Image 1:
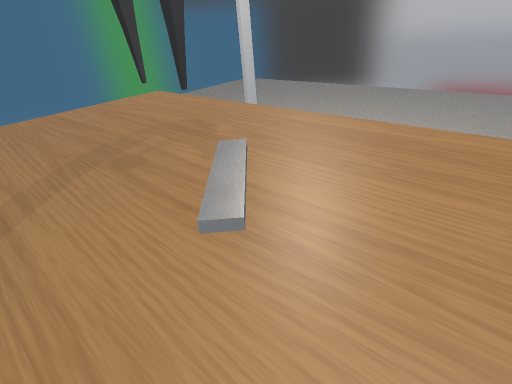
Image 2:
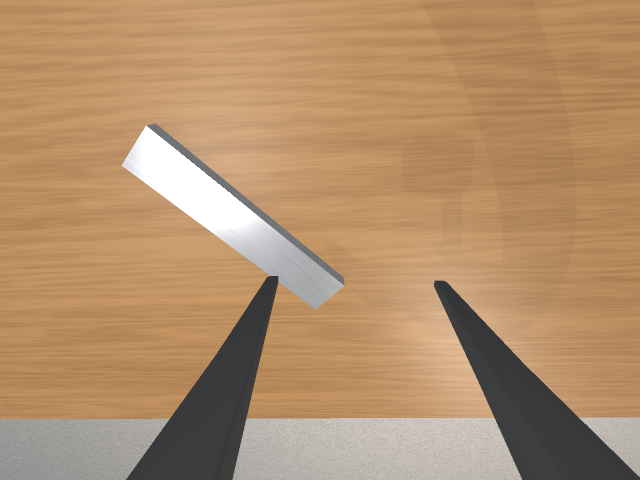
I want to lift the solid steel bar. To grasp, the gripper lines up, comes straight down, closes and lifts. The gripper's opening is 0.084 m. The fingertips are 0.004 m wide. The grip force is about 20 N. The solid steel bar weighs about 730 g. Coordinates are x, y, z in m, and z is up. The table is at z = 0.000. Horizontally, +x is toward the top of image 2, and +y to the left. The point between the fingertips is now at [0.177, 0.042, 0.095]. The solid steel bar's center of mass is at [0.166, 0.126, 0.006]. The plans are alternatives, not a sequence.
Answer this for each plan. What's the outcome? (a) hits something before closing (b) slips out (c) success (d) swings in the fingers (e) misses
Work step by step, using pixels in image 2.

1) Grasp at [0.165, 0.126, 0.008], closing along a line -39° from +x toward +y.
Open fingertips: [219, 262] and [273, 191]
Their height above the table: 0.008 m
Way in: clear.
The fingers overlap it by 0.005 m from their tips.
Width at the pads: 0.038 m
Once gripped, the pads press on it about 5° from head-on.
Weight: about 730 g
Center of mass: [245, 227], 0.002 m horizontally from the middle of where it's gripped
The pads can hold that.
Answer: c

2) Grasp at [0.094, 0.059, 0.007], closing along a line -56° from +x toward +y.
Open fingertips: [290, 317] and [365, 278]
Their height above the table: 0.007 m
Way in: clear.
The fingers overlap it by 0.005 m from their tips.
They meet a corner or a slope.
That's too steep for friction to hold.
Answer: b

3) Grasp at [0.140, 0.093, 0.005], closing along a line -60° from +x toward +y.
Open fingertips: [248, 273] and [329, 233]
Their height above the table: 0.005 m
Way in: clear.
The fingers overlap it by 0.007 m from their tips.
Width at the pads: 0.040 m
Once gripped, the pads press on it about 20° from head-on.
Weight: about 730 g
Center of mass: [245, 227], 0.040 m horizontally from the middle of where it's gripped
That's more twist than the pads can resist.
Answer: d
